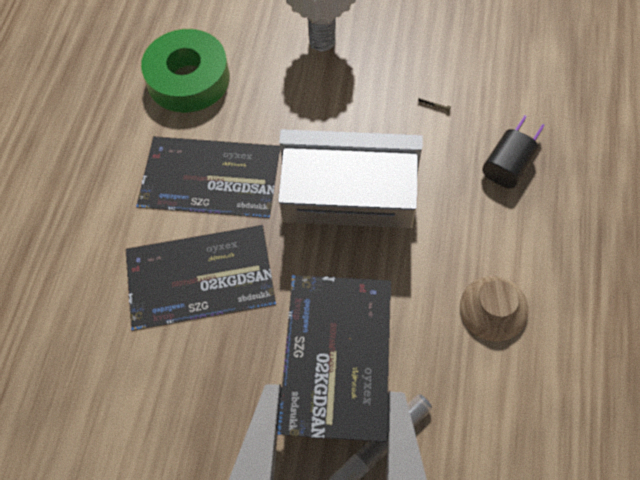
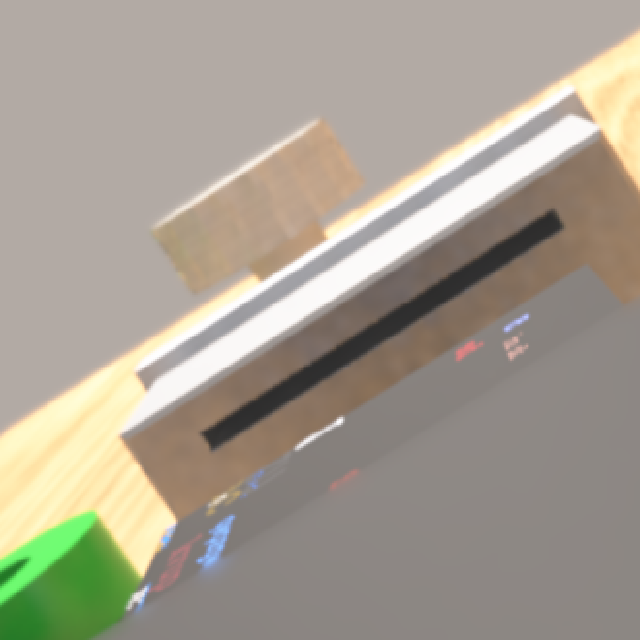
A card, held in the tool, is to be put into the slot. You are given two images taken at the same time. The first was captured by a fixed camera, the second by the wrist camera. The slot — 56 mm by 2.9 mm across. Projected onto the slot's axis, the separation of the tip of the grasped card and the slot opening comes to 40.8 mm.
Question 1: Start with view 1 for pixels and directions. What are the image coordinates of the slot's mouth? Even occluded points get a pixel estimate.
[345, 212]
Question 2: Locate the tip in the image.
[341, 278]
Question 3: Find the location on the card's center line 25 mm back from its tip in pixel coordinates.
[338, 321]
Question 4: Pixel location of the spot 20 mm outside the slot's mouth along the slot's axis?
[344, 243]
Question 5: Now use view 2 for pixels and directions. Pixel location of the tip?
[375, 400]
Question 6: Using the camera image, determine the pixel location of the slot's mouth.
[380, 331]
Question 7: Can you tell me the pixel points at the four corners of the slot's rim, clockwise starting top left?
[200, 433], [552, 209], [564, 227], [212, 451]
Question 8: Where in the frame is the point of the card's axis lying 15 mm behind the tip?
[373, 434]
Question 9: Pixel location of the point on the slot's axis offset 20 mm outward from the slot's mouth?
[379, 361]
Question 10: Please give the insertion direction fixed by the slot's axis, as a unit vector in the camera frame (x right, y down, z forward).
[0.00, -0.13, 0.99]
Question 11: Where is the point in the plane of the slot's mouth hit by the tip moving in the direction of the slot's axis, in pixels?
[379, 332]
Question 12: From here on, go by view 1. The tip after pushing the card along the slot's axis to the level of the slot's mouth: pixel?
[345, 212]
